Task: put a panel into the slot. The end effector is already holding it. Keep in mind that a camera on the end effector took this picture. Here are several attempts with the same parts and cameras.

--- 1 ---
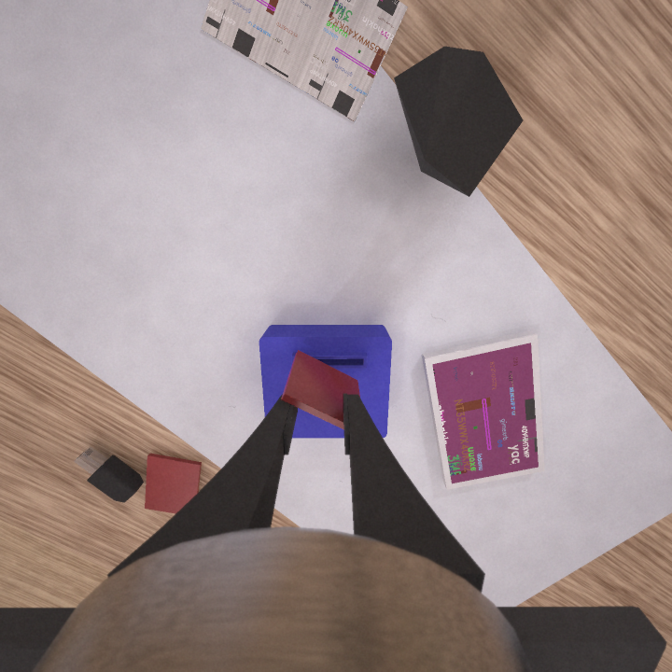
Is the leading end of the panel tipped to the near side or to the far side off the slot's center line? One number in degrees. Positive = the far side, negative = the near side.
-1
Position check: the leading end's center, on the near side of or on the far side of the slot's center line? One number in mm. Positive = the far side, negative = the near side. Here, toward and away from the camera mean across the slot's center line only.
2.4
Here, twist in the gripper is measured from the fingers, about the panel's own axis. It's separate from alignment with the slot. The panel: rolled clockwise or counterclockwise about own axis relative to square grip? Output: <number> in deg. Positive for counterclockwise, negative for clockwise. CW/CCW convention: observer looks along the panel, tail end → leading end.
-29
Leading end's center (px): (327, 367)
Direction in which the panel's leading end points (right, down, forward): [0.00, -0.31, 0.95]
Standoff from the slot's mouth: 2.0 mm

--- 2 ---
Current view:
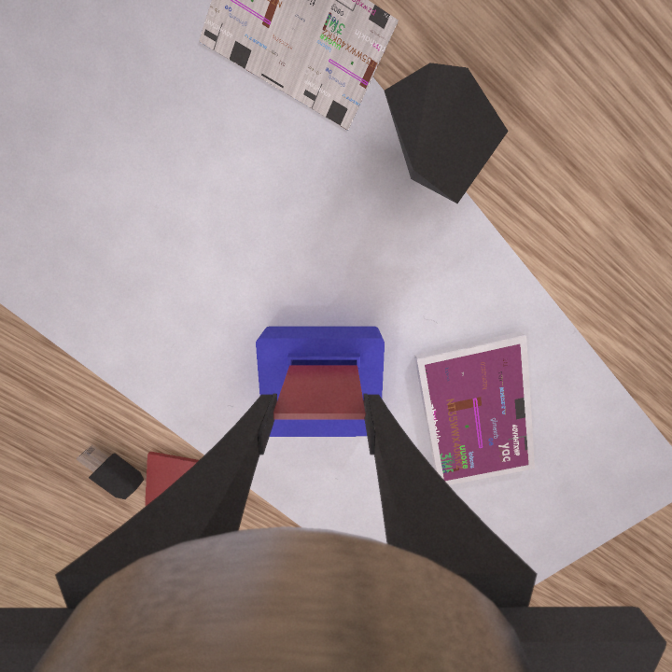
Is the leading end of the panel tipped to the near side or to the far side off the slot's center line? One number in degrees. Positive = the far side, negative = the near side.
0
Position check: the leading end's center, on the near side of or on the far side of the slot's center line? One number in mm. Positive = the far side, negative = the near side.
0.0
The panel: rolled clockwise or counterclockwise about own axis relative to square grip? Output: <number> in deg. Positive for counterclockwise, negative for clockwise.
0
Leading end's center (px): (323, 368)
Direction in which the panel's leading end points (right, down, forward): [0.00, -0.31, 0.95]
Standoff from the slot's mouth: 7.3 mm

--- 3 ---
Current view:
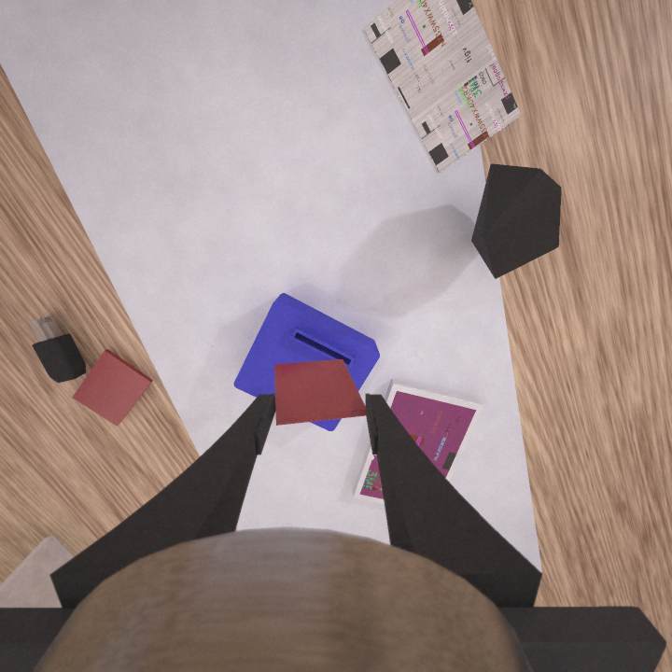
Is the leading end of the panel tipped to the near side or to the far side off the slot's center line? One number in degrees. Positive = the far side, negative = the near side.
-3
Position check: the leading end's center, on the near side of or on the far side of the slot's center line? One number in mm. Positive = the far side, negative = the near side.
1.5
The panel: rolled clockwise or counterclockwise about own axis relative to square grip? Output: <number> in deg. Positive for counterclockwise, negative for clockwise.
0
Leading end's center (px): (309, 364)
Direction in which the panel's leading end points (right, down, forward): [-0.19, -0.36, 0.91]
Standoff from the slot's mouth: 23.1 mm

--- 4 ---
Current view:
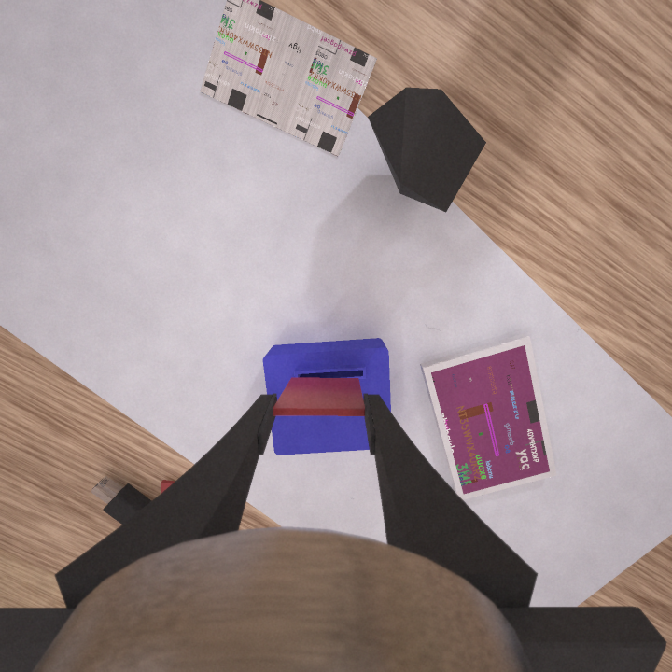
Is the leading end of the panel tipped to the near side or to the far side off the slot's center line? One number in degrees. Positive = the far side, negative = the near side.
5
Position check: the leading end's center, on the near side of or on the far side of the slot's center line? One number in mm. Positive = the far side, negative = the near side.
0.3
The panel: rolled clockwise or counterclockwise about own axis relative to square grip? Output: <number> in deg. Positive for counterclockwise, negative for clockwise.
0
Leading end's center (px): (325, 380)
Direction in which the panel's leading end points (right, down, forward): [0.02, -0.13, 0.99]
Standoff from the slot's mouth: 8.6 mm

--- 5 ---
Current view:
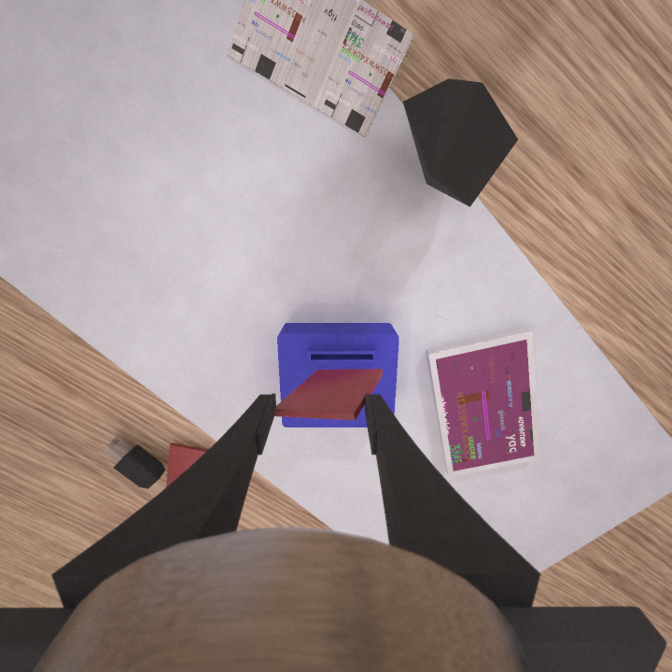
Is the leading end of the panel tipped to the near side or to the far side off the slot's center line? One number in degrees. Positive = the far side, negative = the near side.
4
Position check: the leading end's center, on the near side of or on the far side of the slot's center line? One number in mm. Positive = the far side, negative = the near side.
0.8
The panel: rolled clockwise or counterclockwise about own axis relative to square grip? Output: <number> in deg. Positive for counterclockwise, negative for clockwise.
9
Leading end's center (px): (349, 371)
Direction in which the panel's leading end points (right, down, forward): [0.35, -0.26, 0.90]
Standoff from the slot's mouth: 21.0 mm

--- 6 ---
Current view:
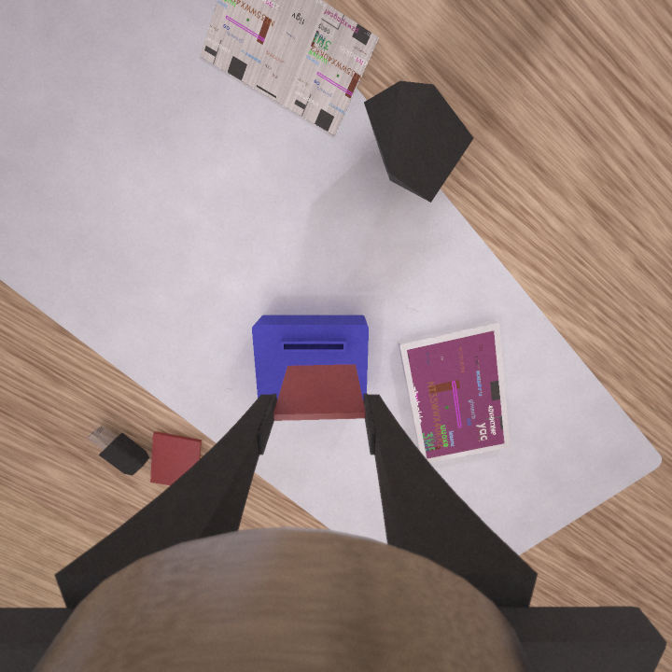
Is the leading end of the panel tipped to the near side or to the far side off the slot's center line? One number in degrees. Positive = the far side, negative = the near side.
0
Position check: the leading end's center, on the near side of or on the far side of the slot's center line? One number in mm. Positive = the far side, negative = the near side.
0.8
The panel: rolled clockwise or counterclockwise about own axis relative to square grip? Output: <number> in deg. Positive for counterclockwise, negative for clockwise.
1
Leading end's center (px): (321, 367)
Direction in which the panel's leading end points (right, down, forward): [-0.02, -0.31, 0.95]
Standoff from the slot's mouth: 28.7 mm

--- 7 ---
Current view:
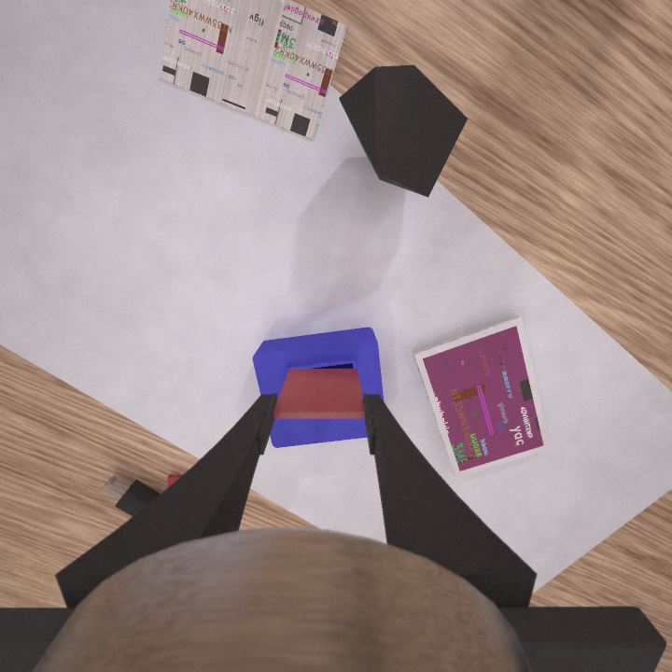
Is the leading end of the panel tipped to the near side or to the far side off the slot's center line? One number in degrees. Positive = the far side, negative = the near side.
3
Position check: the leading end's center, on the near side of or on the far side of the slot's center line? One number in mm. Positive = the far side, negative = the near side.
-3.3
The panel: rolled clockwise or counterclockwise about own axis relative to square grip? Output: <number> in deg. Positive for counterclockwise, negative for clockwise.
0
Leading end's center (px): (323, 371)
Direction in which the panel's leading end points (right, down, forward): [0.00, -0.26, 0.97]
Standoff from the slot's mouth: 8.8 mm

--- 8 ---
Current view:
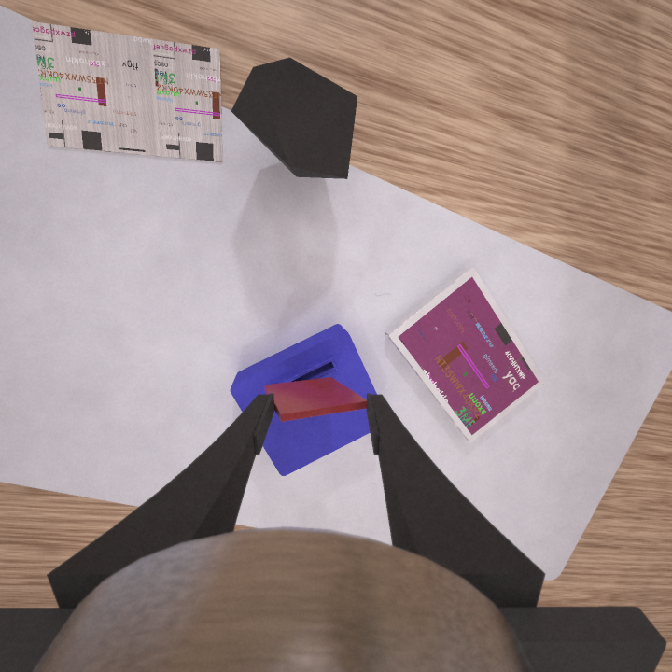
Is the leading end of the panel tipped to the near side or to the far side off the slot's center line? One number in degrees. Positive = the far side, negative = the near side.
6
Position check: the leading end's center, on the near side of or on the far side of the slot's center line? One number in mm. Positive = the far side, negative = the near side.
0.7
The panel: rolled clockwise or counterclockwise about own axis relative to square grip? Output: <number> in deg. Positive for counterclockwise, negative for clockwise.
2
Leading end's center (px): (299, 383)
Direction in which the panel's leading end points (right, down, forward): [-0.34, -0.09, 0.94]
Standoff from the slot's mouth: 3.8 mm
